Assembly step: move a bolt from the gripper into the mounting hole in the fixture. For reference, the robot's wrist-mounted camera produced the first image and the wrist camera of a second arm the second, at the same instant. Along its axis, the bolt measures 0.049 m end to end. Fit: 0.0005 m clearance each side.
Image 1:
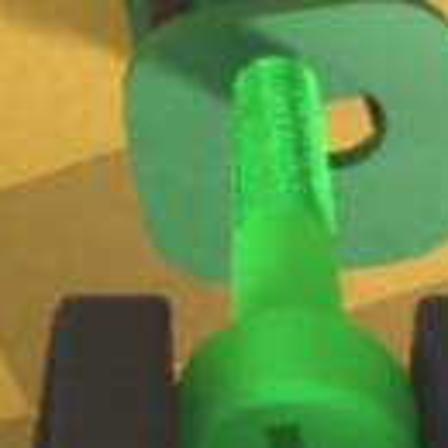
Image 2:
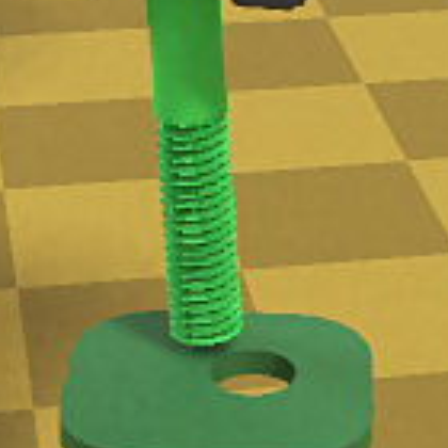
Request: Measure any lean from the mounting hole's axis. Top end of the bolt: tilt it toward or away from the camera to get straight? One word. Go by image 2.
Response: toward

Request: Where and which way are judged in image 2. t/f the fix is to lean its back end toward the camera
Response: true

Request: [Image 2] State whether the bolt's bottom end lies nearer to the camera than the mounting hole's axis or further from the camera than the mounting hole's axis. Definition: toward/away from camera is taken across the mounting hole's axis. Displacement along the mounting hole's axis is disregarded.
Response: Further

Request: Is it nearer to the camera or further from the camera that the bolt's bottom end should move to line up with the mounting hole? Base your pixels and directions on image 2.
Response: Nearer

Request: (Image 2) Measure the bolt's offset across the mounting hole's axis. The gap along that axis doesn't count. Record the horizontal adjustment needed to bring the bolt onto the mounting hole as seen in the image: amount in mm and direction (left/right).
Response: 5.0 mm right

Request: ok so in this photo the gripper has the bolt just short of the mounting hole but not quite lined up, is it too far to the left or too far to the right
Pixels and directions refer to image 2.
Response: too far to the left

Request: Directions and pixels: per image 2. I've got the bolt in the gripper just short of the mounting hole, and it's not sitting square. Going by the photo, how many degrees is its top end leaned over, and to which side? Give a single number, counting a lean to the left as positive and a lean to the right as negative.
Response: 3.8°
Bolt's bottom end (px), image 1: (275, 93)
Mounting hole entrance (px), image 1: (338, 127)
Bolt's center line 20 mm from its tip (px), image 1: (282, 217)
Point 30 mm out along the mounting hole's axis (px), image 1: (398, 356)
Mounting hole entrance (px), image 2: (253, 372)
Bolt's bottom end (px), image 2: (206, 330)
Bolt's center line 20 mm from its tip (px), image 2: (194, 153)
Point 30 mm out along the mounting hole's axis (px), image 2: (254, 107)
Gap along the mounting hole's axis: 1.6 mm
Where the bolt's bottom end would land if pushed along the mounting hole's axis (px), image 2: (206, 343)
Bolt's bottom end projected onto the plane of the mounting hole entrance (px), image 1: (273, 84)

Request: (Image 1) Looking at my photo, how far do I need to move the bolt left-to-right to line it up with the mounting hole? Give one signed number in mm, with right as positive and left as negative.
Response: +4.8 mm

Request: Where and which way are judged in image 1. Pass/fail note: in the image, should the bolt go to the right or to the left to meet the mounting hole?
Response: To the right
